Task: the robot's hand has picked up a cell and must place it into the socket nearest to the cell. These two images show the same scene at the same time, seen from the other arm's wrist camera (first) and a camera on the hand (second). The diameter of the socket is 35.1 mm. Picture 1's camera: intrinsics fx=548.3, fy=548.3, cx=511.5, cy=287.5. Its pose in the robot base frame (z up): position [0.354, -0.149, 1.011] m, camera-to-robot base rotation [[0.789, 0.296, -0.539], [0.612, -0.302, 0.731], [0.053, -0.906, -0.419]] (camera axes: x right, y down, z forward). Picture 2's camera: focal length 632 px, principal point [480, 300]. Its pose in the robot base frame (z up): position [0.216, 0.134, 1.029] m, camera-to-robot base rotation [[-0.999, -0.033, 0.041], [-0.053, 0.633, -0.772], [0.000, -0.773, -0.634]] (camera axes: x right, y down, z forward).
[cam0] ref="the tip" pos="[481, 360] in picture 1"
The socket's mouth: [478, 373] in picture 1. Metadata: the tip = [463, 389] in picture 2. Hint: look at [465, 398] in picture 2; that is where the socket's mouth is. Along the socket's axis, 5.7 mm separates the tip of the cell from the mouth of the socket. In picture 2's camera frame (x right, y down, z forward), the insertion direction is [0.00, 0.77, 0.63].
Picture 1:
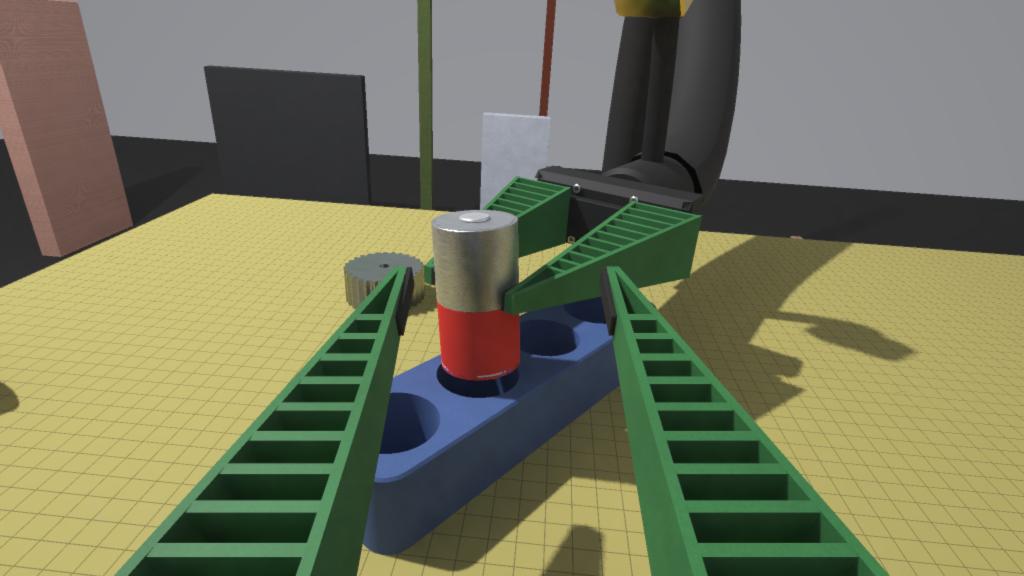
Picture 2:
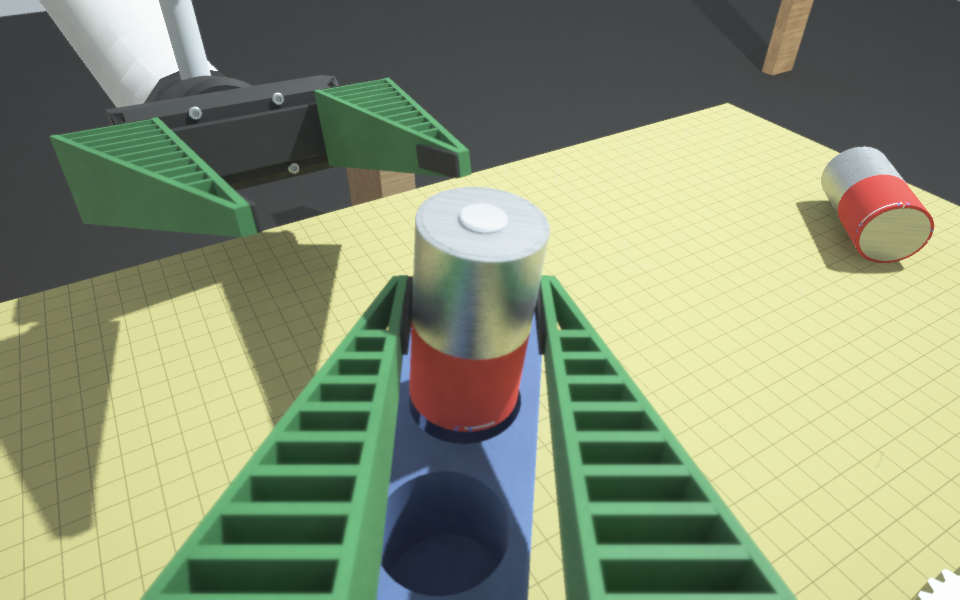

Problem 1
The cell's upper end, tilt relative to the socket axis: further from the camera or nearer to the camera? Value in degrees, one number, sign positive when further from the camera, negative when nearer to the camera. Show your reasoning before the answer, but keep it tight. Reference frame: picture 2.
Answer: If it were straight, the cell would be seen about 43° from end-on
It's seen about 42° from end-on
Its upper end leans 43 - 42 = 1° nearer to the camera, so its tip points further from the camera
Answer: -1

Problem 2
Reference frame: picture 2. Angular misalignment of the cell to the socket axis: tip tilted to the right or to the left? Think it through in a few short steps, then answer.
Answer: Tip at [463, 389]
50 mm back along its center line: [479, 256]
If it were straight, that would be at [460, 254]
The difference has a component of 18.6 px to the right
At about 3.93 px/mm, that's 18.6 / 3.93 = 4.7 mm
Its upper end leans asin(4.7 / 50) = 5° that way, so its tip points to the left
Answer: Left

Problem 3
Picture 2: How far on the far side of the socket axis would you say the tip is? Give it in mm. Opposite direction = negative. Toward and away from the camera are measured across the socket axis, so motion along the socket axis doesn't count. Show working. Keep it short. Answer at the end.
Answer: Picture 2: tip at [463, 389], socket at [465, 398]
Picture 1: tip at [481, 360], socket at [478, 373]
Let g be the gap along the axis, d the offset away from picture 2's camera, and s the offset to the right in picture 2
s ≈ -0.4 mm
In picture 2 it looks 2.8 mm out along the axis: 0.67 g + 0.75 d = 2.8
In picture 1 it looks 5.2 mm out along the axis: 0.83 g - 0.46 d + 0.32 s = 5.2
Solving: g = 5.7 mm, d = -1.3 mm
Answer: -1.3
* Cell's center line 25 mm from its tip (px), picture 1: [478, 306]
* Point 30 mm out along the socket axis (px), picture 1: [480, 310]
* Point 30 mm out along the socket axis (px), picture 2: [463, 326]
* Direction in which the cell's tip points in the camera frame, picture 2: [-0.10, 0.76, 0.64]
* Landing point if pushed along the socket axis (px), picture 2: [463, 401]
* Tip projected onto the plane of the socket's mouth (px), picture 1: [480, 372]

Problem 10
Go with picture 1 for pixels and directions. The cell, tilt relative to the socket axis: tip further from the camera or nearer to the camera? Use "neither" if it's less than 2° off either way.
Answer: Nearer

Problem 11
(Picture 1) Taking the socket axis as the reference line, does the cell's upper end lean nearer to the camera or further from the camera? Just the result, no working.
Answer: Further
